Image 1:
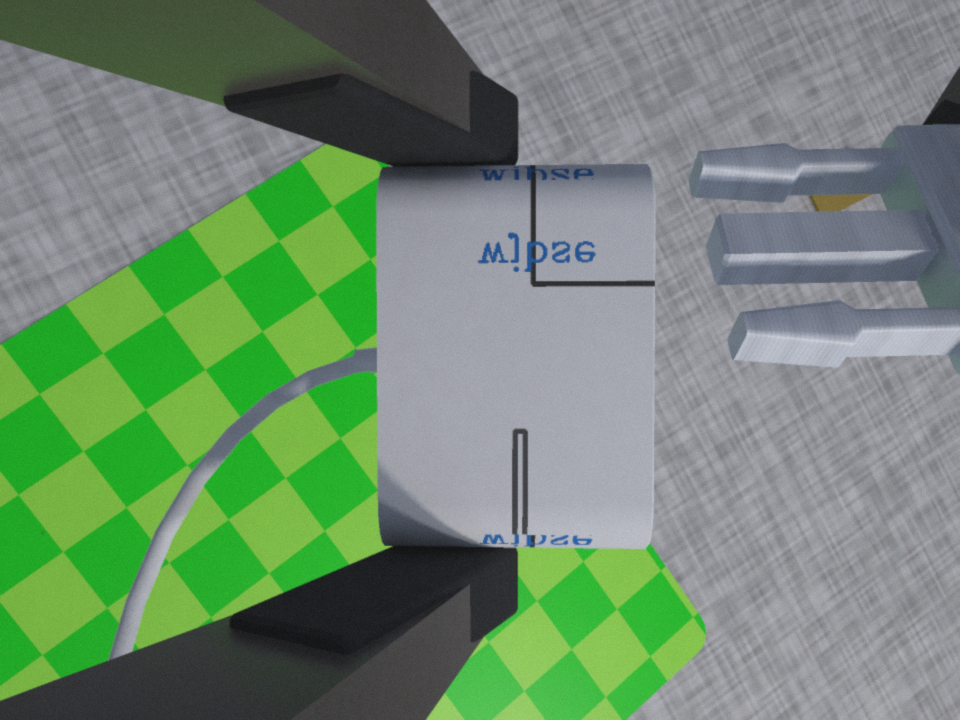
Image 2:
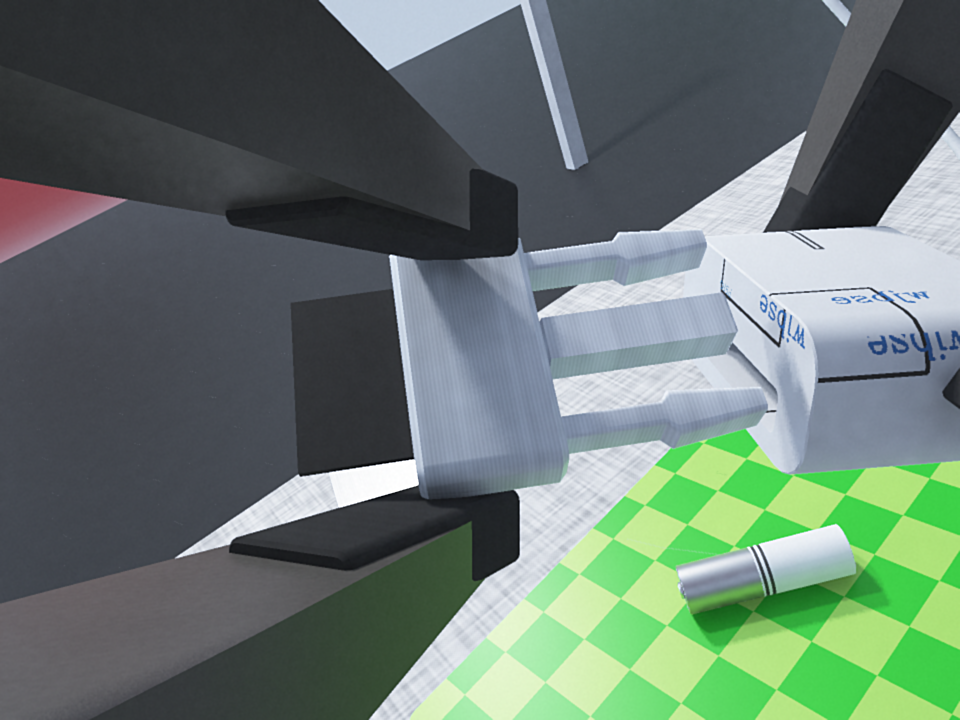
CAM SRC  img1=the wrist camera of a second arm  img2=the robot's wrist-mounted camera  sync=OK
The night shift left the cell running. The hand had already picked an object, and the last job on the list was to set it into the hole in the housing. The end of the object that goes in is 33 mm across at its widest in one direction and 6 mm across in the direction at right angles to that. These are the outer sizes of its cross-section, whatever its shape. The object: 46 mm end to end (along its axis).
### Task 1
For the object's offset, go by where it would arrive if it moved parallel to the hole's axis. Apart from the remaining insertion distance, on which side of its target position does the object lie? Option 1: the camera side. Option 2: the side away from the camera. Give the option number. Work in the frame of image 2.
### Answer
1
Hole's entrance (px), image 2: [730, 363]
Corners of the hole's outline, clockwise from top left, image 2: [697, 304], [779, 392], [772, 436], [693, 341]
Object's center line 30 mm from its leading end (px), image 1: [949, 244]
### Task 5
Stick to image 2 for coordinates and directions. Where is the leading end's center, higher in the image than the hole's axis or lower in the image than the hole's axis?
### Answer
Higher
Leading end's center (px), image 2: [727, 323]
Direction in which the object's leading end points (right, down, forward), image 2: [0.99, -0.14, 0.06]
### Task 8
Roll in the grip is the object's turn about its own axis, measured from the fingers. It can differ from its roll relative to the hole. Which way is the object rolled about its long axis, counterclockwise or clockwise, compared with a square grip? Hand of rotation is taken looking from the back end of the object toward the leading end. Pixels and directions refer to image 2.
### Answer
Counterclockwise
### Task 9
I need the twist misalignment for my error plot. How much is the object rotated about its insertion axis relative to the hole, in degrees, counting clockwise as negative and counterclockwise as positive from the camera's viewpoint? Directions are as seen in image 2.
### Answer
-34°
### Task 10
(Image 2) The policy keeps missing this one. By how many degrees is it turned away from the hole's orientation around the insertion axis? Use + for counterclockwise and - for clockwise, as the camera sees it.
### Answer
-34°
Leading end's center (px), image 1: [714, 249]
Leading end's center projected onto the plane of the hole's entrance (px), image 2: [780, 319]
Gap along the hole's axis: 7.7 mm
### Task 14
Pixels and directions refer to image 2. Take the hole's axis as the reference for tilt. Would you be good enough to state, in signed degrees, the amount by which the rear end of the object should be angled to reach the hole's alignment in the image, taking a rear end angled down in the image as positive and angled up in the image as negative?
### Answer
-4°
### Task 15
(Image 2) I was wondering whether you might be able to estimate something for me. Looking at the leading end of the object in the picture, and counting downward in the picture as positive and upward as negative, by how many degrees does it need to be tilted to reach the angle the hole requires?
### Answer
+4°
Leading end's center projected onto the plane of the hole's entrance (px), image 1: [652, 250]
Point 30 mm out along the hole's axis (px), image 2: [551, 375]
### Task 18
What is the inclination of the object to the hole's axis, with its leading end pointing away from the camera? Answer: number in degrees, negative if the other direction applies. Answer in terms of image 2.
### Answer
-1
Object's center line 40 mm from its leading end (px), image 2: [445, 363]
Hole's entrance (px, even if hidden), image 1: [635, 360]
